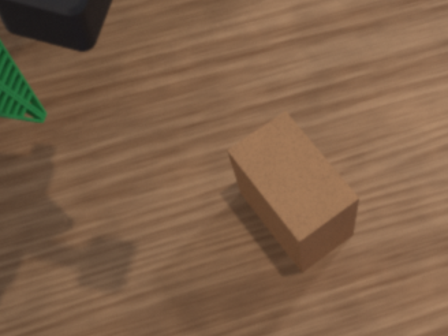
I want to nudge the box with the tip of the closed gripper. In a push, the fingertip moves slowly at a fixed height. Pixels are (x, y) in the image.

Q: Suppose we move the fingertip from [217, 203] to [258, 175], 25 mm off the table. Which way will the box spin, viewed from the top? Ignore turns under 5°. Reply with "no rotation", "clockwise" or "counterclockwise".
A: clockwise
